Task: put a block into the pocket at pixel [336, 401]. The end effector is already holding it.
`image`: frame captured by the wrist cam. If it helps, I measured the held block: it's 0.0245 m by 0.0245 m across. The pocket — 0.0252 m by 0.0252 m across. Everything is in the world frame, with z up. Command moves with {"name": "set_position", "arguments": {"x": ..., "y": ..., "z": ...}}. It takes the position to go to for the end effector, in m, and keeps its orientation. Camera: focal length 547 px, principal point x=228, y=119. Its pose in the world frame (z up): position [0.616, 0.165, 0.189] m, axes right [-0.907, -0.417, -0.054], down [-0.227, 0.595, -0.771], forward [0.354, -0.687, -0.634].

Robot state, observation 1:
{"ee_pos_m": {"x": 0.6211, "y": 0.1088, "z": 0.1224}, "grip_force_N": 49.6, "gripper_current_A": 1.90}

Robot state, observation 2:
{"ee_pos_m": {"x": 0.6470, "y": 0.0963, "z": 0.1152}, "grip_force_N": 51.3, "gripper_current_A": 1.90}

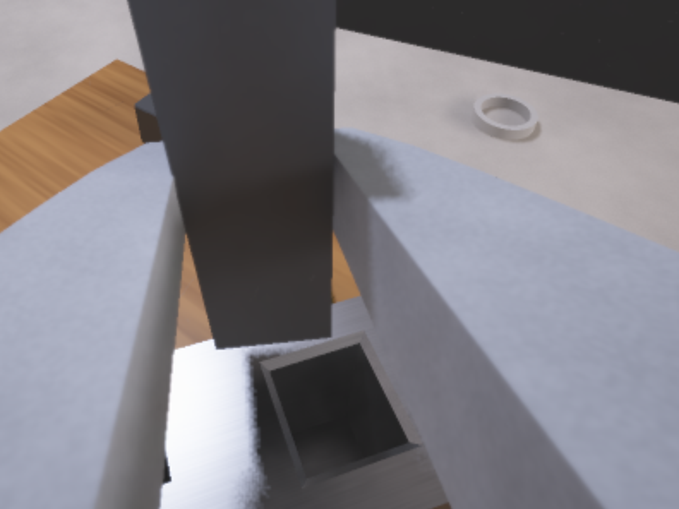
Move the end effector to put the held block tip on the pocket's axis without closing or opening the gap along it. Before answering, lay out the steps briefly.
Now at {"x": 0.6470, "y": 0.0963, "z": 0.1152}
Move by {"x": -0.0195, "y": 0.0052, "z": 0.0000}
x: 0.6470 - 0.0195 = 0.6275
y: 0.0963 + 0.0052 = 0.1015
z: 0.1152 + 0.0000 = 0.1152
Final answer: {"name": "set_position", "arguments": {"x": 0.6275, "y": 0.1015, "z": 0.1152}}
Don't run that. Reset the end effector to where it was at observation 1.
{"name": "set_position", "arguments": {"x": 0.6211, "y": 0.1088, "z": 0.1224}}
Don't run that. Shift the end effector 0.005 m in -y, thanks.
{"name": "set_position", "arguments": {"x": 0.6470, "y": 0.0913, "z": 0.1152}}
